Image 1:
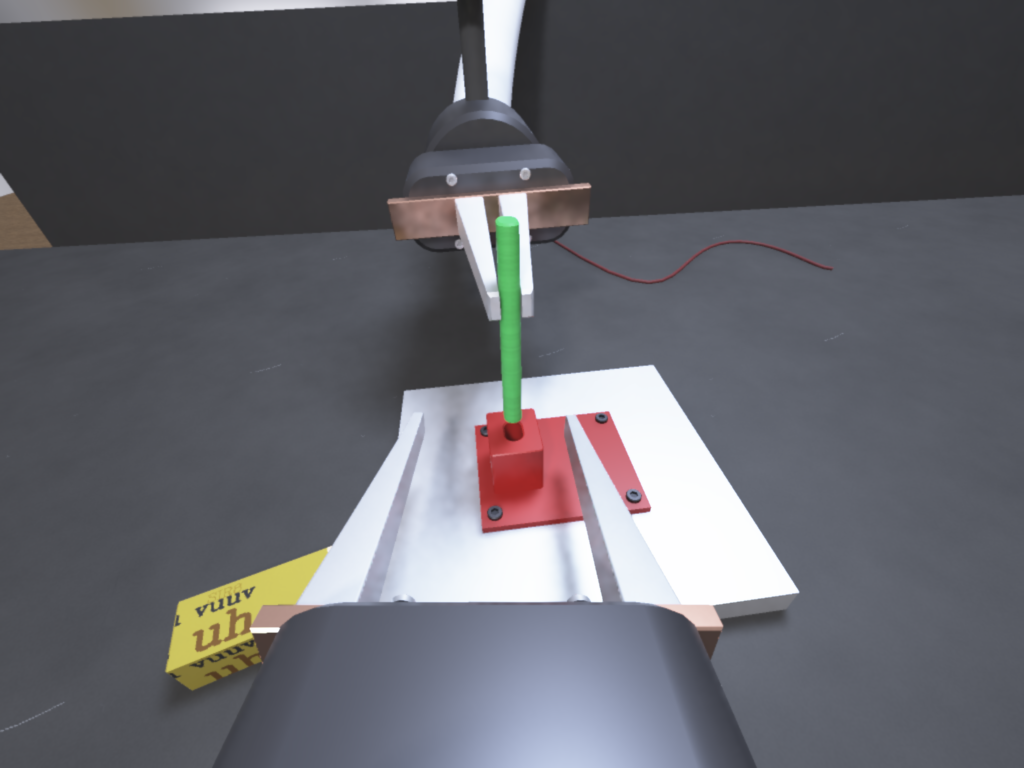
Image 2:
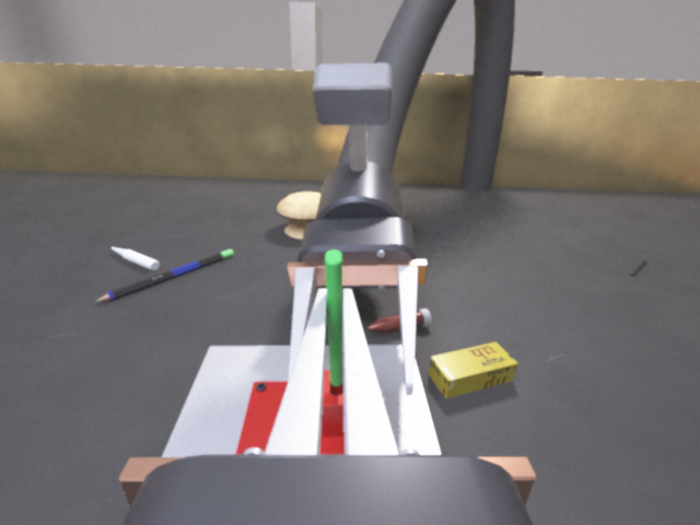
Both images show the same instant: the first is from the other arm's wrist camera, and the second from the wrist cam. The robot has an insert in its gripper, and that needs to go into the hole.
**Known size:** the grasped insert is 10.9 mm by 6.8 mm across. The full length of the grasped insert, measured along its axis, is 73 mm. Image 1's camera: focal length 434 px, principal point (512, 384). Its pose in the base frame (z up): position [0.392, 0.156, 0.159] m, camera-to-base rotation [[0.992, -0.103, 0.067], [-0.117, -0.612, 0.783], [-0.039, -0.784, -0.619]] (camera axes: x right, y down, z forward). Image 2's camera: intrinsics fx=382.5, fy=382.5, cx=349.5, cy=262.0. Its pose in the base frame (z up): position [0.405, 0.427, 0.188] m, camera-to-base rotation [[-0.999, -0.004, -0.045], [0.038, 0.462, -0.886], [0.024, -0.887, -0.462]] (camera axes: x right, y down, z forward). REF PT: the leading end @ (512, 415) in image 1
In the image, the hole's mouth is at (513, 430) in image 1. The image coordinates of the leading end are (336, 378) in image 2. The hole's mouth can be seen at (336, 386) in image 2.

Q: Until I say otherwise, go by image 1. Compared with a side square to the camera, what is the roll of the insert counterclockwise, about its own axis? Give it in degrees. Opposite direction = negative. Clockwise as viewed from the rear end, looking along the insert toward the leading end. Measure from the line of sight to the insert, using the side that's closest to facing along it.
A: +5.0
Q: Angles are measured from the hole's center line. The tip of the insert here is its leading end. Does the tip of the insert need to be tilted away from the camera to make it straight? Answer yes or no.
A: yes
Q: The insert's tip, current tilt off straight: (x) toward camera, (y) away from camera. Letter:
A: x
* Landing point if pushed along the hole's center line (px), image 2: (336, 388)
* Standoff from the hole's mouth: 6.9 mm
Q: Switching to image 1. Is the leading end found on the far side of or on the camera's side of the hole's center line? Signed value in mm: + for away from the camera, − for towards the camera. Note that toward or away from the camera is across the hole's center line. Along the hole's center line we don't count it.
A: +1.1
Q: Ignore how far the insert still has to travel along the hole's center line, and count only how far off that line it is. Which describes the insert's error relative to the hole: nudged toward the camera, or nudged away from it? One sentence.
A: It's nudged away from the camera.
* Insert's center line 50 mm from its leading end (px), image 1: (509, 293)
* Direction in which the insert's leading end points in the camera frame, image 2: [0.00, 0.84, 0.54]
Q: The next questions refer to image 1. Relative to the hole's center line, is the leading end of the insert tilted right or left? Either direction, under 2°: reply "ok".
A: ok
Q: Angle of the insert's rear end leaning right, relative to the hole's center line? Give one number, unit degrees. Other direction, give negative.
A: +1.2
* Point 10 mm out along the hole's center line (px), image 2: (337, 372)
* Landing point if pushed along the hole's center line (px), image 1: (513, 428)
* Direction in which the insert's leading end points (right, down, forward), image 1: [0.02, 0.84, 0.55]
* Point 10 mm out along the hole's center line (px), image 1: (512, 411)
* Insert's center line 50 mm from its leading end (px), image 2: (334, 300)
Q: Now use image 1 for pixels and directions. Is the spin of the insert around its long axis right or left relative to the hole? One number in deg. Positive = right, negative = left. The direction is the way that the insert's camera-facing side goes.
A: -0.7
